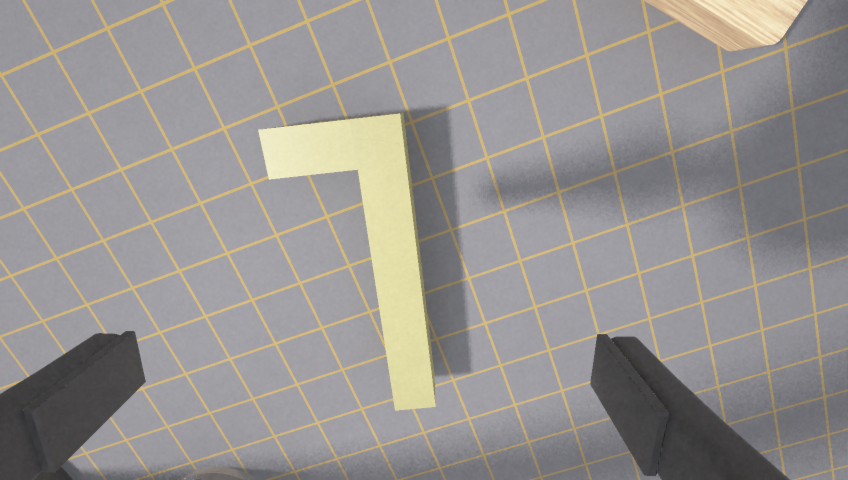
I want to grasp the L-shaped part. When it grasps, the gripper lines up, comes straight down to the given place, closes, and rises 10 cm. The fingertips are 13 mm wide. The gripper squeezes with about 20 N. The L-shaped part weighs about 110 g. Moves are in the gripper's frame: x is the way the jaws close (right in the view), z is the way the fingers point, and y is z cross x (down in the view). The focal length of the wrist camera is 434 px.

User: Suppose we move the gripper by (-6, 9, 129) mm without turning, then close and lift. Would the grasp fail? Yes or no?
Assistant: No
